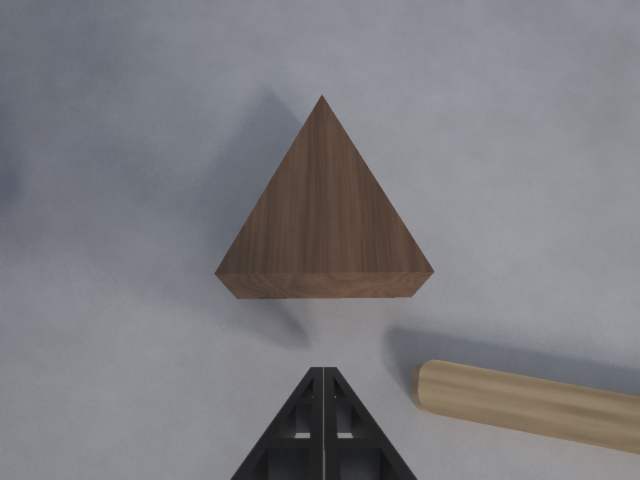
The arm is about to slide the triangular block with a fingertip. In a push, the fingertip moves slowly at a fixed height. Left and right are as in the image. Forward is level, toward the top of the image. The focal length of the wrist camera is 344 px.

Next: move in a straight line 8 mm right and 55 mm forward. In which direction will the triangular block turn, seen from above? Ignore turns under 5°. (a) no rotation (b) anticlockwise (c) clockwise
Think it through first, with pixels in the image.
The push goes from [323, 373] to [341, 236].
In the image, it goes mostly up.
The center of mass is at [323, 223]. Projected to the push's height, it's at [323, 229].
The push's line passes right of the center of mass.
Pushing up, right of the center of mass, turns it counterclockwise.
Answer: b

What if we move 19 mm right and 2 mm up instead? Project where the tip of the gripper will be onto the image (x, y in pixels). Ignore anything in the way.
[376, 372]
